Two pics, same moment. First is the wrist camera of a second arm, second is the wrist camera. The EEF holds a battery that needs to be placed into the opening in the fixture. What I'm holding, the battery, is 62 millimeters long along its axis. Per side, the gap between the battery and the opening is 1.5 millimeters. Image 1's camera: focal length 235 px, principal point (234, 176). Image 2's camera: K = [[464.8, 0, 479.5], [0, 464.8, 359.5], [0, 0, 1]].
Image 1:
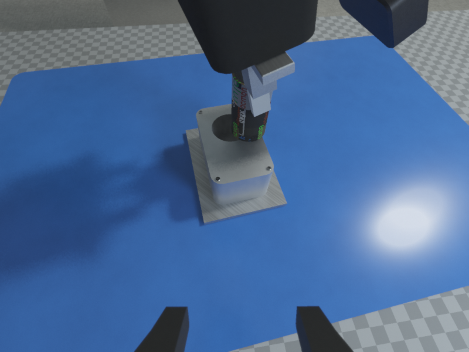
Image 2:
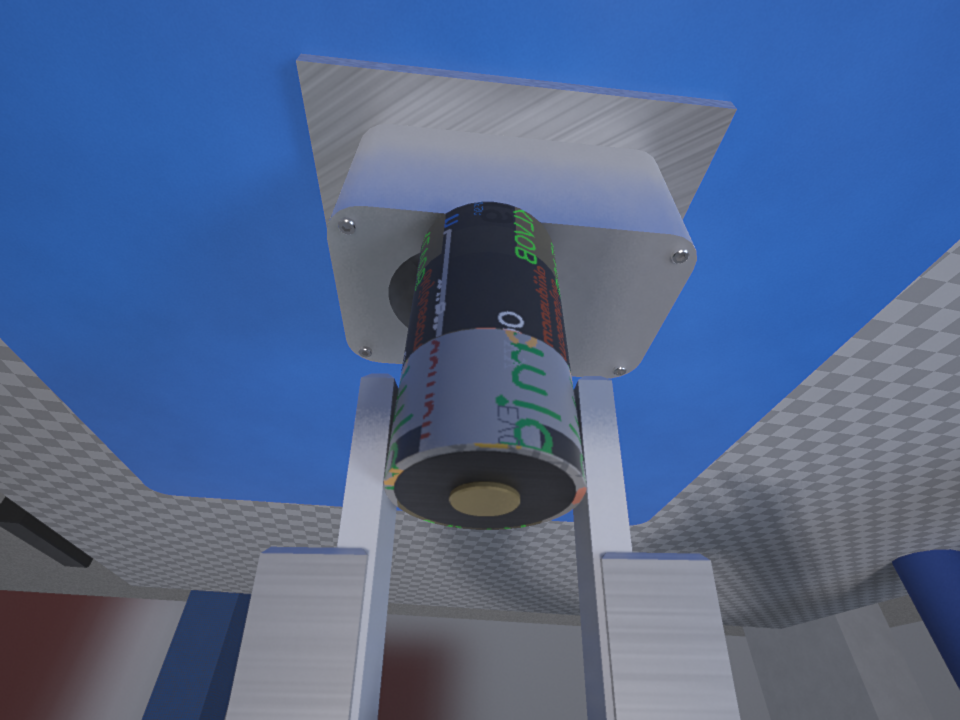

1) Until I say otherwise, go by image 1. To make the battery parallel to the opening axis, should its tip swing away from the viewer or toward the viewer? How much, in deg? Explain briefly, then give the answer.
If it were straight, the battery would be seen about 43° from end-on
It's seen about 43° from end-on
Its back end leans 43 - 43 = 0°
=> 0°

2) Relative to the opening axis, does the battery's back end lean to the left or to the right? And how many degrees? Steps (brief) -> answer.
Tip at (248, 128)
20 mm back along its center line: (249, 113)
If it were straight, that would be at (249, 113)
The difference has a component of 0.0 px to the left
At about 1.12 px/mm, that's 0.0 / 1.12 = 0.0 mm
Its back end leans asin(0.0 / 20) = 0° that way
=> 0°

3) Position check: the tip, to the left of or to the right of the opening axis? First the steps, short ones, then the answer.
Tip at (248, 128), opening at (230, 127)
Gap along the axis ≈ 1.8 mm
Pushed straight in, it lands at (247, 130)
Its miss has a component of 18.1 px to the right
Scale that way ≈ 1.02 px/mm
Offset = 18.1 / 1.02 = 17.7 mm
=> right

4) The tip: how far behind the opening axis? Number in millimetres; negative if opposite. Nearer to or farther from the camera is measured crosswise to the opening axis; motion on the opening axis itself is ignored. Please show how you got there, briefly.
Image 1: tip at (248, 128), opening at (230, 127)
Image 2: tip at (487, 260), opening at (453, 300)
Let g be the gap along the axis, d the offset away from image 1's camera, and s the offset to the right in image 1
s ≈ 17.7 mm
In image 1 it looks -1.2 mm out along the axis: 0.68 g + 0.73 d - 0.04 s = -1.2
In image 2 it looks 7.4 mm across the axis (right is positive): -0.96 d + 0.29 s = 7.4
Solving: g = 1.8 mm, d = -2.4 mm
=> -2.4

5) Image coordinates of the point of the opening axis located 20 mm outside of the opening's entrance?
(230, 112)

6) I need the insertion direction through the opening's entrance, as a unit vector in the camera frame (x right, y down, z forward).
[-0.02, 0.52, 0.86]

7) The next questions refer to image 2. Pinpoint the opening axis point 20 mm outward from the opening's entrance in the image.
(449, 356)

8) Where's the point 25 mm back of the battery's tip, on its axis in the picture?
(486, 334)

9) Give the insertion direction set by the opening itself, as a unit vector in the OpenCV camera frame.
[0.02, -0.77, 0.64]

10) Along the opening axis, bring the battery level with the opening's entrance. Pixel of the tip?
(487, 255)

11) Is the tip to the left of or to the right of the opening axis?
right

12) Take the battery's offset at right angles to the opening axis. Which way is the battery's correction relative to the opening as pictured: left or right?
Left
